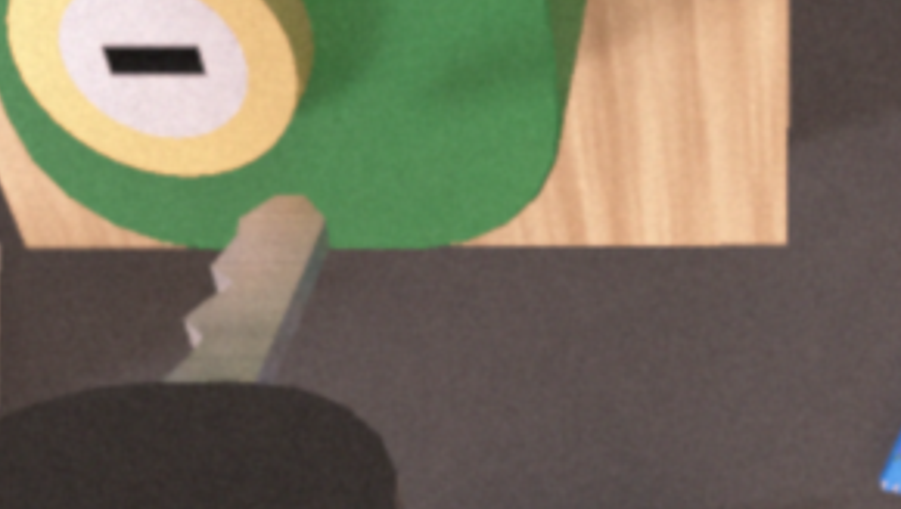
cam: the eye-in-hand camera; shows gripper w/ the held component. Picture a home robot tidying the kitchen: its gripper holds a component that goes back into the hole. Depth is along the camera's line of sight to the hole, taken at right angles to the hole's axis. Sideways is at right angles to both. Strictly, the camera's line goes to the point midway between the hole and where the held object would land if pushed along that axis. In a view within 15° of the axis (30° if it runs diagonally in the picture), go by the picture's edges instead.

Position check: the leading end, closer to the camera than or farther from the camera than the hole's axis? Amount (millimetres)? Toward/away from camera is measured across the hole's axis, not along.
3.6 mm farther
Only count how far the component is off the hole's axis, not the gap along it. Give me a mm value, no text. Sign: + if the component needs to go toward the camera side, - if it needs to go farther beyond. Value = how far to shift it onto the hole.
3.6
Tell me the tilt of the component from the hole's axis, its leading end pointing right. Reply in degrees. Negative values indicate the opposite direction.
1.4
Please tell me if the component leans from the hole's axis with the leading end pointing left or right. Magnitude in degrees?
1.4° right
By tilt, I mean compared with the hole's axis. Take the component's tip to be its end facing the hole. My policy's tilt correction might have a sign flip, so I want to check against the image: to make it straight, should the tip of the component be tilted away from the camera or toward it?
The tip should be tilted toward the camera.
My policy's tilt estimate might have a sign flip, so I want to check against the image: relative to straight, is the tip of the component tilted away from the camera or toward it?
The tip is tilted away from the camera.
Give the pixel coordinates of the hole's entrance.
(154, 60)
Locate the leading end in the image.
(292, 208)
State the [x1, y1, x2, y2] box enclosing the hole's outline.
[100, 44, 208, 76]
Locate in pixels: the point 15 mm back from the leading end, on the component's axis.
(230, 340)
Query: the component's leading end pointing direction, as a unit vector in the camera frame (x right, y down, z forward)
[-0.01, -0.59, 0.81]
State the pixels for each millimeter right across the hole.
16.2
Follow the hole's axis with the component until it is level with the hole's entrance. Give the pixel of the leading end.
(304, 180)
